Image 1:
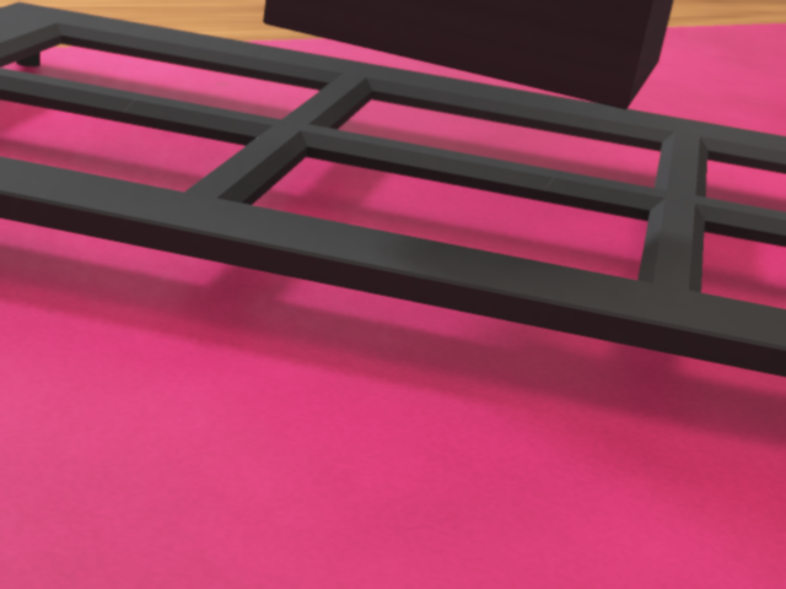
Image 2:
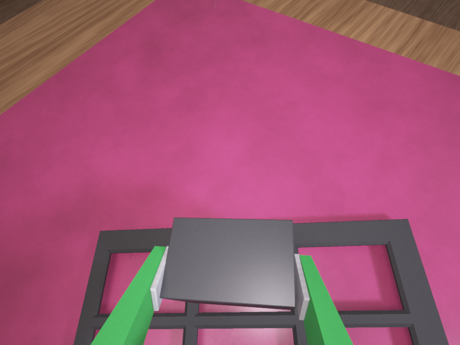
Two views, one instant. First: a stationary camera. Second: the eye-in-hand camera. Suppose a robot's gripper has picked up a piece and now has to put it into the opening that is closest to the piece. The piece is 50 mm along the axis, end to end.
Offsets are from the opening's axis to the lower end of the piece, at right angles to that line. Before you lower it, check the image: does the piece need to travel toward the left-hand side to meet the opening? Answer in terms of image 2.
Yes
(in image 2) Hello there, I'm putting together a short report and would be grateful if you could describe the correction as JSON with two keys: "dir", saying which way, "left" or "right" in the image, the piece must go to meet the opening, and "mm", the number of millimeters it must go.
{"dir": "left", "mm": 1.5}
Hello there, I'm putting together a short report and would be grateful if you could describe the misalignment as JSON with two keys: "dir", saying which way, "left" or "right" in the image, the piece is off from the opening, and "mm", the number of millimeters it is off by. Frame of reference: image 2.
{"dir": "right", "mm": 1.5}
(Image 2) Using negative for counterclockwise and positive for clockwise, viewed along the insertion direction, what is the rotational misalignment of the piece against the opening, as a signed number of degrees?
+4°
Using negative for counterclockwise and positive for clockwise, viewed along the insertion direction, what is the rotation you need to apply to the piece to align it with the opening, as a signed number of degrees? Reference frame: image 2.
-4°
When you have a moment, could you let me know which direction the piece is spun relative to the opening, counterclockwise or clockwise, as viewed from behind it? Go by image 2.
Clockwise
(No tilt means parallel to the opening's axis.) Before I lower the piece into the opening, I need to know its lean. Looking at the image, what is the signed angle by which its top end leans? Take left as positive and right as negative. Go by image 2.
2°
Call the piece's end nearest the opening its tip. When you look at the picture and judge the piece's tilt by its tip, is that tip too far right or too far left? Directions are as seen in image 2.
The tip is too far right.
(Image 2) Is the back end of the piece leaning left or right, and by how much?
Left, 2°
